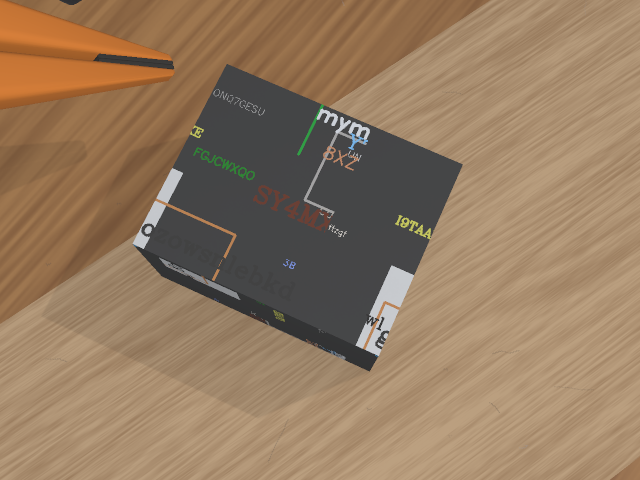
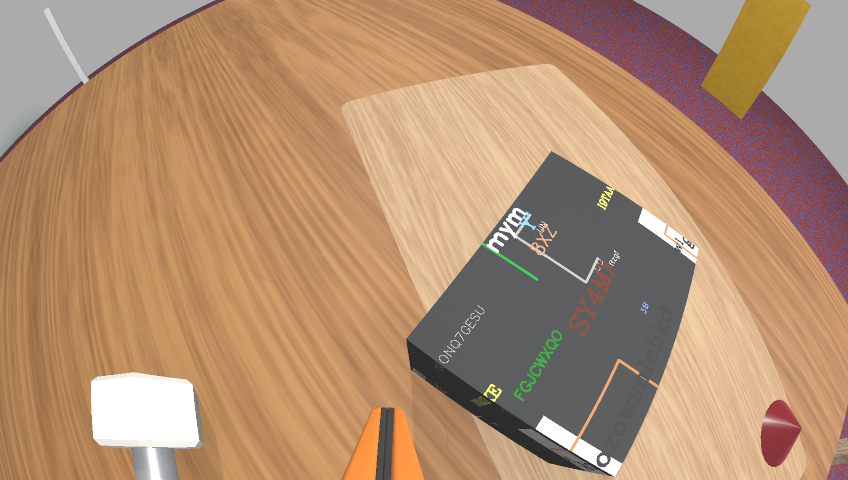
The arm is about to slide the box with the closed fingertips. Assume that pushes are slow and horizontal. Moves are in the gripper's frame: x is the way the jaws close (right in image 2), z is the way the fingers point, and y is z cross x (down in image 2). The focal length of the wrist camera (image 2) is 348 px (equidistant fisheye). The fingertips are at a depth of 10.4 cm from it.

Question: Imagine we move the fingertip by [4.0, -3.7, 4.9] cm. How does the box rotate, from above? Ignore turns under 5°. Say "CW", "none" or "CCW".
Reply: CW

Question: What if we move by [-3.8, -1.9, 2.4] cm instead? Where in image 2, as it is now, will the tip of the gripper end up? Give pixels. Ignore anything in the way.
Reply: [286, 322]

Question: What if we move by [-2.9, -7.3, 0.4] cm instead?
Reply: [258, 188]

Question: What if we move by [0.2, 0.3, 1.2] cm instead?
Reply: [396, 392]

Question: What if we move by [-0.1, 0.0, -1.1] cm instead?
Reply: [384, 440]
